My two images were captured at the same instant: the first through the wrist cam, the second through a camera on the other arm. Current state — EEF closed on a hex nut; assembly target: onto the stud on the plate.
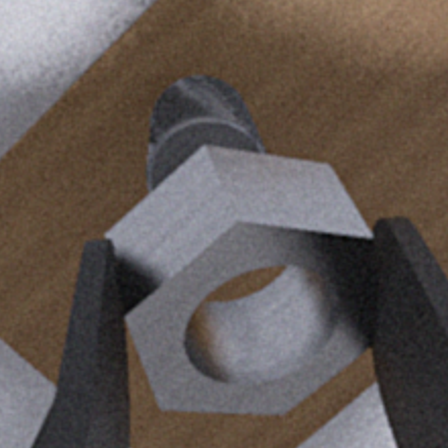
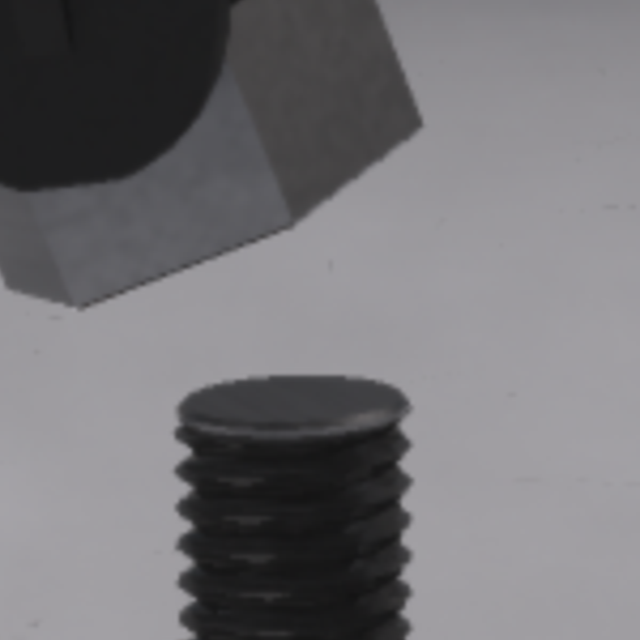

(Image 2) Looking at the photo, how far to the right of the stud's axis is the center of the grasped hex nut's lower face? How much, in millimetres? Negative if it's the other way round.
-5

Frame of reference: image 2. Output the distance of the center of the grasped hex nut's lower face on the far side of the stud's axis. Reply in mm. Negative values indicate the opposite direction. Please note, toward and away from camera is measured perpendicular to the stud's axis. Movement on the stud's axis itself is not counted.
0

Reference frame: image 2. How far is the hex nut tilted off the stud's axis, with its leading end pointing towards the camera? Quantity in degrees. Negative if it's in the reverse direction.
-3

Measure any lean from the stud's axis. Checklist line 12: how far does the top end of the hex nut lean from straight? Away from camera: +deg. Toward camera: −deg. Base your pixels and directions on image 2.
-3°
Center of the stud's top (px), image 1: (208, 178)
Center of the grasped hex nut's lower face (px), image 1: (230, 247)
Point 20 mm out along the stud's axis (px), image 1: (217, 231)
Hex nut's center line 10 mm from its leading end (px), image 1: (253, 305)
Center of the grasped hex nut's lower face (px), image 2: (212, 213)
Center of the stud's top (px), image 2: (291, 398)
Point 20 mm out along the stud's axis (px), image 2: (287, 90)
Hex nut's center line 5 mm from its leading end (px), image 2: (183, 142)
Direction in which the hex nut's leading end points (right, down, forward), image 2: [0.42, 0.84, 0.35]
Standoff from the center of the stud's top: 12 mm
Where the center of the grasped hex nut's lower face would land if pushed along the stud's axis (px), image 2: (216, 400)
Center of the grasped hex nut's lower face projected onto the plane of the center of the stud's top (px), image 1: (223, 213)
